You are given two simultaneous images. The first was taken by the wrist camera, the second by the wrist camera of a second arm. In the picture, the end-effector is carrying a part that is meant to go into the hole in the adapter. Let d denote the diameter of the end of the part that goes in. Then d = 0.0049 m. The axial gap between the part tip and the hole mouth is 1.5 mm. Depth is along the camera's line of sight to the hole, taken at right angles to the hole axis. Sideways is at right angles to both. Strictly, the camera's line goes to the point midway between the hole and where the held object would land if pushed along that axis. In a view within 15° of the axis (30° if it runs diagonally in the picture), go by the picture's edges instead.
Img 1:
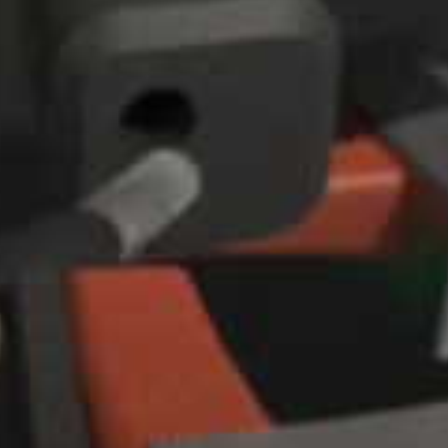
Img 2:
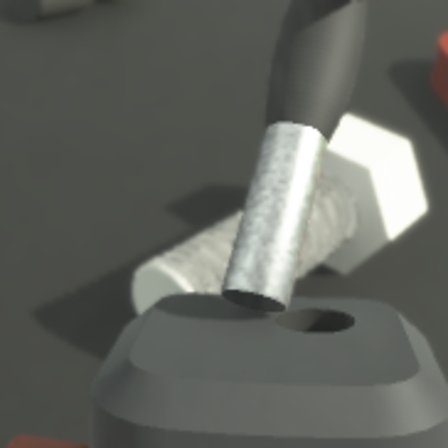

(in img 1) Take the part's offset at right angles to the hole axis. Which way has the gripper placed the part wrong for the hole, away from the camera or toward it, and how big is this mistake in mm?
Away from the camera, 4.3 mm.
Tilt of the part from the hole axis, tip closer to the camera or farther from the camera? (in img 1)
farther
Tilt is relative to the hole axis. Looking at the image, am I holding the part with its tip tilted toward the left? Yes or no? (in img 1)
No
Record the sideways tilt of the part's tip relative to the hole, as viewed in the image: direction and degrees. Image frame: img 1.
Right, 27°
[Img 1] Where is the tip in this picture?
(169, 179)
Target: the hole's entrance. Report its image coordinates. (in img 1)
(158, 121)
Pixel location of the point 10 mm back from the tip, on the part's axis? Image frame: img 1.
(110, 226)
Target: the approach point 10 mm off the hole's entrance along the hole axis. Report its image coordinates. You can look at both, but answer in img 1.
(184, 192)
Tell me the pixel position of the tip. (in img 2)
(253, 301)
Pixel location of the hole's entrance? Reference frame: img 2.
(314, 319)
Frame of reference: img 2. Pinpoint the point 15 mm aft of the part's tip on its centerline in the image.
(301, 119)
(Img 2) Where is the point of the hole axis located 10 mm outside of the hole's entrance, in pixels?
(321, 184)
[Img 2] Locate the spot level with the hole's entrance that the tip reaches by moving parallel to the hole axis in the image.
(252, 320)
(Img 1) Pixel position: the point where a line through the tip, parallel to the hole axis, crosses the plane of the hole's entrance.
(165, 169)
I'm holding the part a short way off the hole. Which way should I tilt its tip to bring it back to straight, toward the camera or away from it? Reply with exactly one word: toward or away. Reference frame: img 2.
away
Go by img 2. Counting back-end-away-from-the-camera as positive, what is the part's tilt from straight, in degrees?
33 degrees
